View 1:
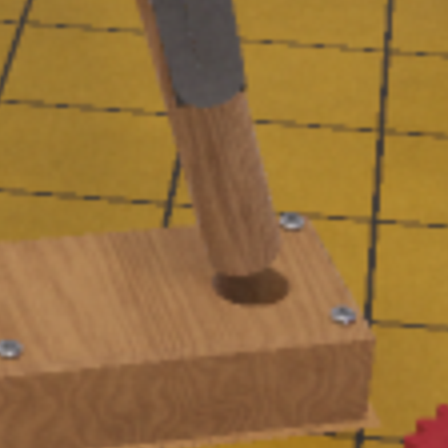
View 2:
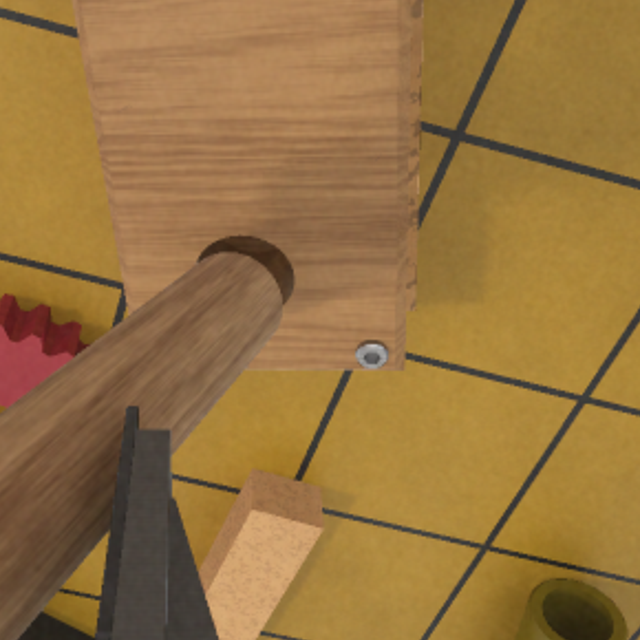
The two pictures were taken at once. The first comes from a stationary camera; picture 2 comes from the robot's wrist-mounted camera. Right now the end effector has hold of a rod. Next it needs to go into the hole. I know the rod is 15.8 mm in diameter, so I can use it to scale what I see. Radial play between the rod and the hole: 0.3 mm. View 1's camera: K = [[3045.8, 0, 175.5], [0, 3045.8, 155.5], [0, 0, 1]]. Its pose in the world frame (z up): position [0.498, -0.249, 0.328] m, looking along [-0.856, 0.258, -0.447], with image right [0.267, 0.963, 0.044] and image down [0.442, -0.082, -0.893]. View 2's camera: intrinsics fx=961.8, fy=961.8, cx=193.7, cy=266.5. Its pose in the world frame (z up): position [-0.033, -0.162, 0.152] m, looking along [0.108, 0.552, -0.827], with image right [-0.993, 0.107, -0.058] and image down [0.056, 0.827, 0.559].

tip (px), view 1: (243, 246)
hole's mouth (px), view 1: (250, 284)
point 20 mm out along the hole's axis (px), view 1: (258, 202)
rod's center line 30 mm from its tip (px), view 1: (217, 147)
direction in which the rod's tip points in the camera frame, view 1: [0.18, 0.67, 0.72]
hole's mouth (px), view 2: (243, 278)
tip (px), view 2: (232, 302)
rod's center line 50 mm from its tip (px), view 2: (80, 446)
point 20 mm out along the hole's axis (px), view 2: (230, 357)
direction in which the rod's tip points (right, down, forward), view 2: [0.35, -0.27, 0.90]
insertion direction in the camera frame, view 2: [0.14, -0.56, 0.82]
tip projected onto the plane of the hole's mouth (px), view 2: (239, 265)
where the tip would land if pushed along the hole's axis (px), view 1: (239, 287)
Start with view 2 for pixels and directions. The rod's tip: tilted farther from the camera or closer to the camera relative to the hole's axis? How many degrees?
farther, 15°
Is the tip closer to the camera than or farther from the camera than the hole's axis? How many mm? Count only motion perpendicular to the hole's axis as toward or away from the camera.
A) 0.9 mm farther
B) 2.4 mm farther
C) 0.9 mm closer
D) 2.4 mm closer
D
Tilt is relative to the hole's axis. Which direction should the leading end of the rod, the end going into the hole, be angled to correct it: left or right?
left
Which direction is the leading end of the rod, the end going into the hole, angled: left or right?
right
